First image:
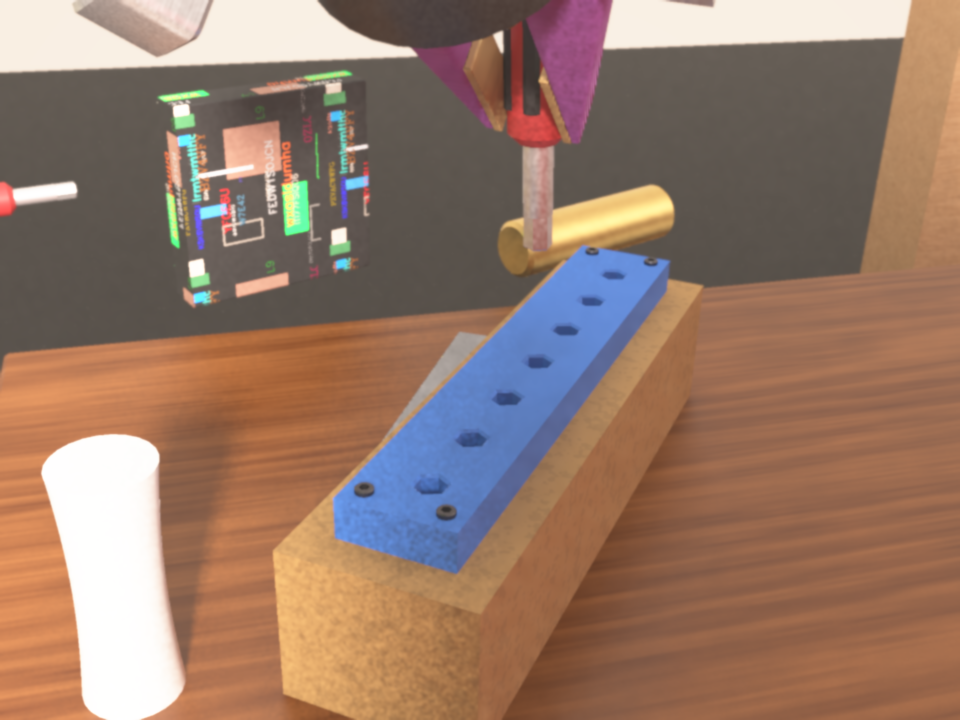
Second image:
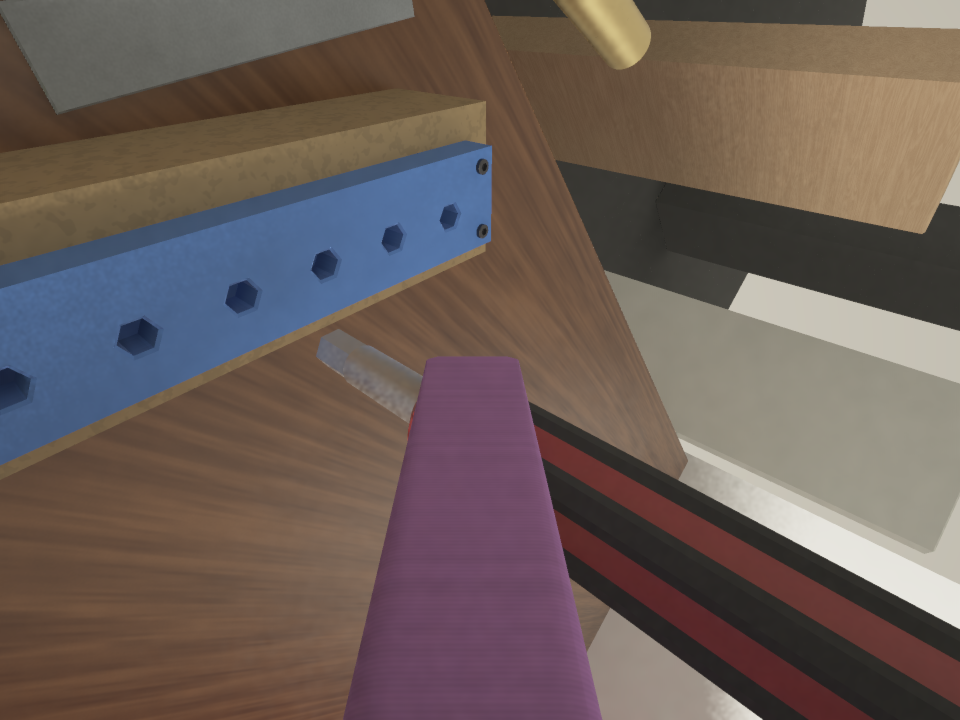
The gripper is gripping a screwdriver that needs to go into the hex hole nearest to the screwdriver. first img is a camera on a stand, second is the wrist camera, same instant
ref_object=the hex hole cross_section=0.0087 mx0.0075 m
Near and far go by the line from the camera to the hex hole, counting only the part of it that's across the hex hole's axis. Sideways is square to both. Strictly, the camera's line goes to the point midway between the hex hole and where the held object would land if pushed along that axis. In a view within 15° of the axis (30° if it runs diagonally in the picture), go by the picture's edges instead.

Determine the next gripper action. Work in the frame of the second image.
Tilt the screwdriver's rear end 3 degrees away from the camera, pivoting on its tip. Move the screwdriver 1 mm down in the image and 1 mm away from the camera. Then push it straight in.
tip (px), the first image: (538, 246)
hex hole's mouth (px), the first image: (537, 361)
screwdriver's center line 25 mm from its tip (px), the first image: (538, 162)
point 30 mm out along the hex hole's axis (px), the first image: (542, 268)
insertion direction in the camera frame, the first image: [-0.02, 0.89, 0.46]
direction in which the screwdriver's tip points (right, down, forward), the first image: [0.02, 0.87, 0.49]
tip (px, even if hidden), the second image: (332, 347)
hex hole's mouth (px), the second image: (243, 297)
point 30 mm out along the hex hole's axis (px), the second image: (316, 341)
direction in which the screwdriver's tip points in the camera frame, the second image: [-0.72, -0.36, 0.60]
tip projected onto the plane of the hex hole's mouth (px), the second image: (240, 292)
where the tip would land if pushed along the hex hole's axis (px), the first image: (532, 360)
